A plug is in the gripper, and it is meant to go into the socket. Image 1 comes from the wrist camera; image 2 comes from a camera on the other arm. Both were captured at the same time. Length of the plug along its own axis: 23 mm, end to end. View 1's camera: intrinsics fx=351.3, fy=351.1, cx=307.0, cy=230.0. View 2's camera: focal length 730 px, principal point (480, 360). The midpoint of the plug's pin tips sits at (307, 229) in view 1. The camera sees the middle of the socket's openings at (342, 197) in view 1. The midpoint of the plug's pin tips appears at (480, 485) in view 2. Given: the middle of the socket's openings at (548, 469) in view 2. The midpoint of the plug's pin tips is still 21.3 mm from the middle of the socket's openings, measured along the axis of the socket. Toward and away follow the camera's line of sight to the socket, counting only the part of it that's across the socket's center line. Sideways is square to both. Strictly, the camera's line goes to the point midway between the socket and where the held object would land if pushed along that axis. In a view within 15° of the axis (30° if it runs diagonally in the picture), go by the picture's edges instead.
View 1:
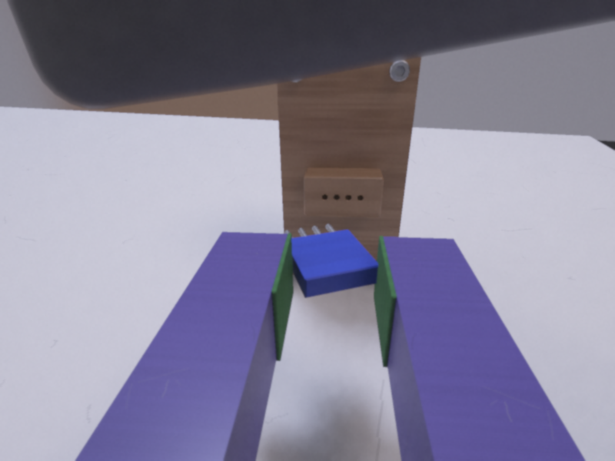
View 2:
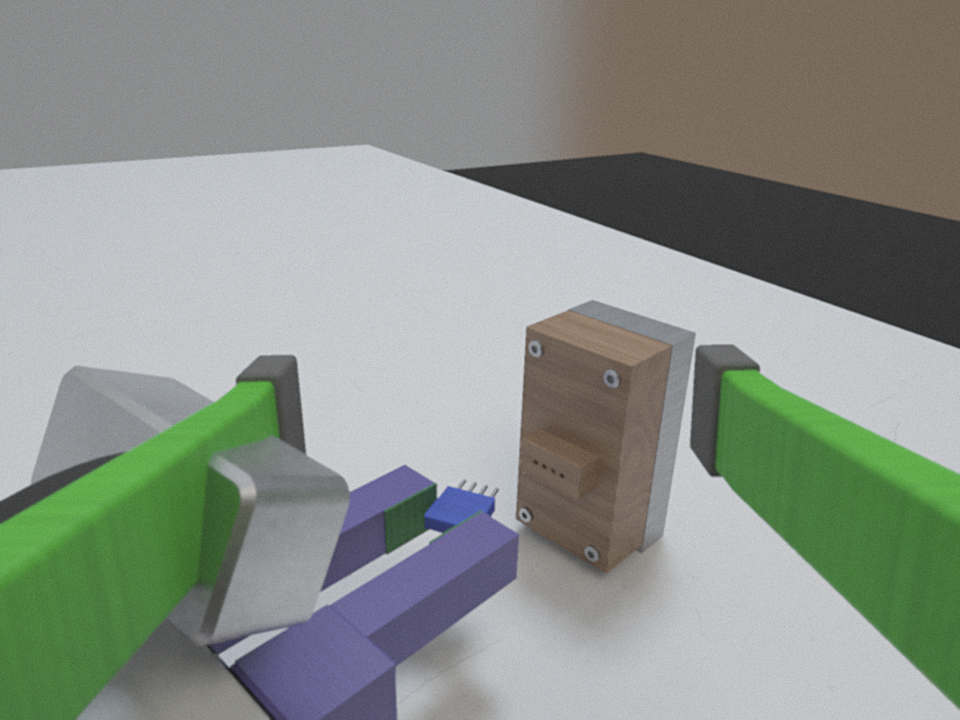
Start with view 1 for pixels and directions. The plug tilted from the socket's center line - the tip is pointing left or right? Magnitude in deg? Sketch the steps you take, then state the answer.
Tip at (307, 229)
20 mm back along its center line: (337, 274)
If it were straight, that would be at (299, 276)
The difference has a component of 38.2 px right
At about 5.14 px/mm, that's 38.2 / 5.14 = 7.4 mm
Its back end leans asin(7.4 / 20) = 22° that way, so its tip points left
Answer: 22 degrees left

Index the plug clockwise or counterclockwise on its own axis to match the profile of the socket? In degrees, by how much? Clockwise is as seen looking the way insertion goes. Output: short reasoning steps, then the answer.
Across its tip, its midline runs from (284, 232) to (330, 226)
Matched to the socket, that would run from (284, 232) to (330, 226)
So it's rolled about 0°
Answer: 0 degrees
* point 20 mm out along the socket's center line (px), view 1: (343, 228)
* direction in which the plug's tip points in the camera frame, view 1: [-0.29, -0.44, 0.85]
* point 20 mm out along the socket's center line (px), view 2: (504, 495)
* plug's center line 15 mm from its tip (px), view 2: (460, 513)
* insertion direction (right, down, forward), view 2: [0.70, -0.29, 0.66]
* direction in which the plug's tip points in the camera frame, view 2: [0.38, -0.39, 0.84]
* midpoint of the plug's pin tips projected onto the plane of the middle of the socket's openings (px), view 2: (527, 458)
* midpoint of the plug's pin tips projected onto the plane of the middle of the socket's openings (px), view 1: (313, 196)
